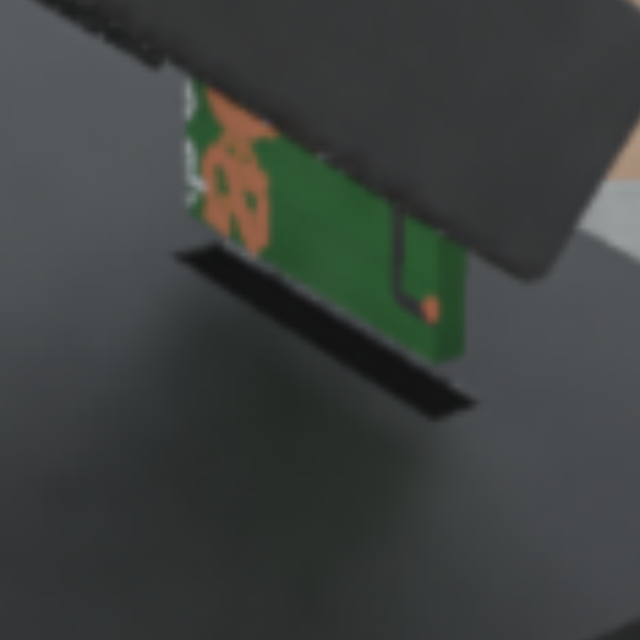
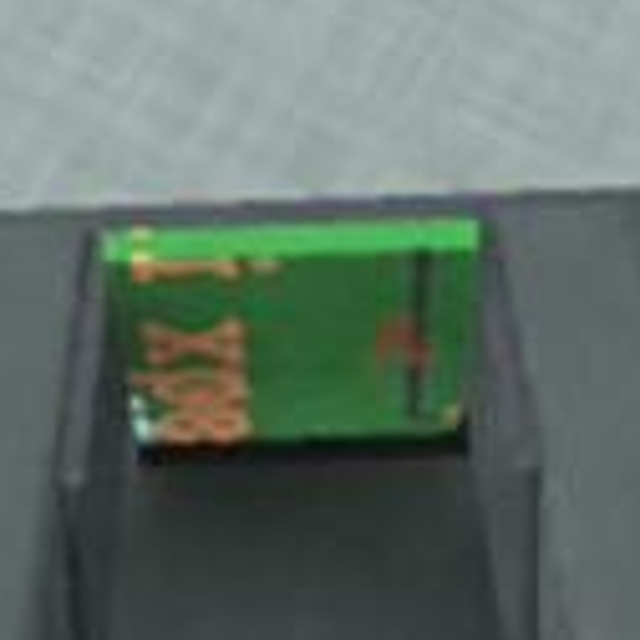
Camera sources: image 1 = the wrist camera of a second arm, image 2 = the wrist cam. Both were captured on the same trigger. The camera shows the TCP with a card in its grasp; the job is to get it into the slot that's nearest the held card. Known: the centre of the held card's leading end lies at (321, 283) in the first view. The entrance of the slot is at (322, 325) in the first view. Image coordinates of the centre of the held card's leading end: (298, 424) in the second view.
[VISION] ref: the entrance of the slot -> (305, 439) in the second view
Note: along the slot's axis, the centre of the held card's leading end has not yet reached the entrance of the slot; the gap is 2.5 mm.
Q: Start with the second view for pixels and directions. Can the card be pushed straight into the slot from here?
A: Yes. It's lined up and straight, so slide it straight in.
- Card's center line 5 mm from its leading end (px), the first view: (321, 206)
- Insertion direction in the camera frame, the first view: [-0.04, 0.92, 0.39]
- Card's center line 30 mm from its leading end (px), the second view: (292, 252)
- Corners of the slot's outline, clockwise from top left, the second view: (139, 424), (469, 412), (471, 454), (139, 466)
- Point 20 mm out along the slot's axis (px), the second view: (301, 332)
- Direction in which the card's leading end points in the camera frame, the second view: [0.01, 0.43, 0.90]
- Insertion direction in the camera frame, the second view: [0.01, 0.43, 0.90]
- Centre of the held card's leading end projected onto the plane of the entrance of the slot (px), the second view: (298, 436)
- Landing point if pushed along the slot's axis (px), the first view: (321, 321)
